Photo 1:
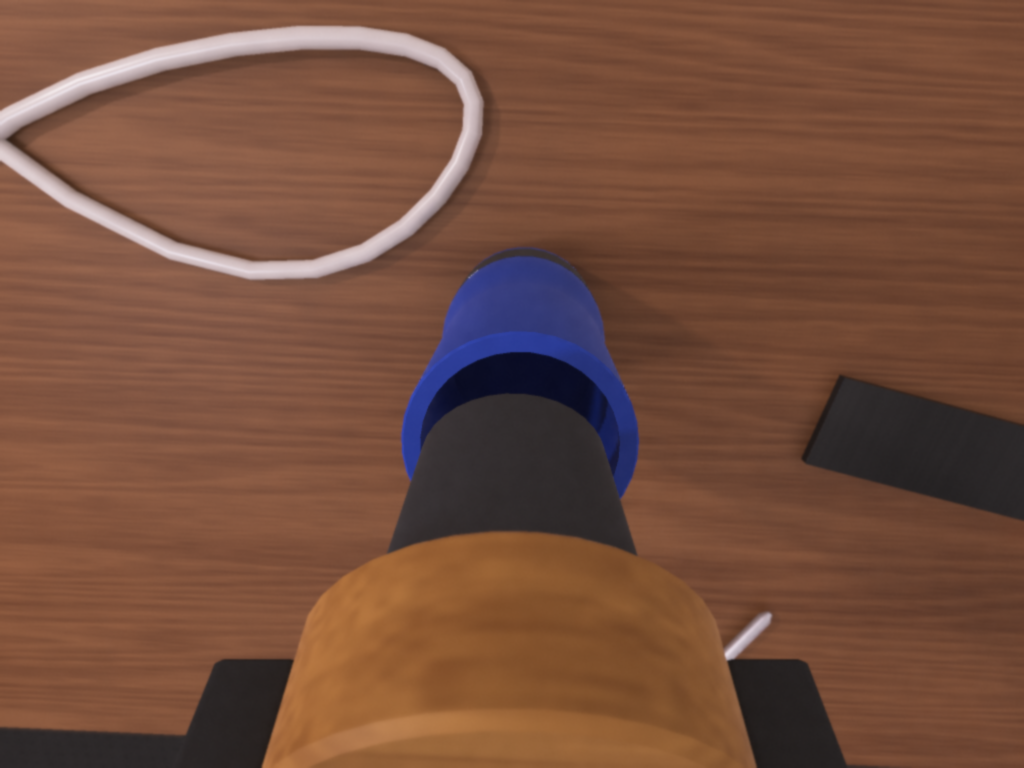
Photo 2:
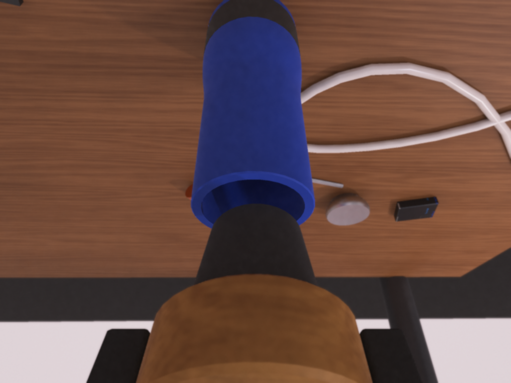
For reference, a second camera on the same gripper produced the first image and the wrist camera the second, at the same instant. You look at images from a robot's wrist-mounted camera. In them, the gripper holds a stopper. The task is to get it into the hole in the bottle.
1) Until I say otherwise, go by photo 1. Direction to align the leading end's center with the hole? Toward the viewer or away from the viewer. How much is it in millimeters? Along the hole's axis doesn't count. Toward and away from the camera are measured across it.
1.2 mm away
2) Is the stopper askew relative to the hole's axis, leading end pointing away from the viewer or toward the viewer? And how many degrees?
19° toward
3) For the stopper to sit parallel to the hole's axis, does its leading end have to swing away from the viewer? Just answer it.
yes
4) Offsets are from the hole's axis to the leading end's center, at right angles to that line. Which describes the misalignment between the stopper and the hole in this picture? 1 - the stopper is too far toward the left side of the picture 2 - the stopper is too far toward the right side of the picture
1
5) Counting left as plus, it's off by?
0.9 mm
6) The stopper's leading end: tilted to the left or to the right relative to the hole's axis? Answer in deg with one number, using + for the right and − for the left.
-2
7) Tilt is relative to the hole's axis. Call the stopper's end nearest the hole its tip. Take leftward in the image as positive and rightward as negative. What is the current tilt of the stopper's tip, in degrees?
2°
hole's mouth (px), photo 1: [519, 448]
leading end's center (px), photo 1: [513, 466]
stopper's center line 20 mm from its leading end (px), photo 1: [512, 582]
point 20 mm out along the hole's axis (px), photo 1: [517, 510]
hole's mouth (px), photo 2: [253, 210]
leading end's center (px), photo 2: [256, 238]
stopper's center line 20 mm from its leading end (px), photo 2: [255, 296]
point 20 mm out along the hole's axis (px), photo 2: [253, 271]
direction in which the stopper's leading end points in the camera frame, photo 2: [0.00, -0.61, 0.80]
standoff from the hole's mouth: 9.3 mm
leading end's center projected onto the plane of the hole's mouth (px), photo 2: [255, 212]
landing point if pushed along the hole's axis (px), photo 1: [514, 441]
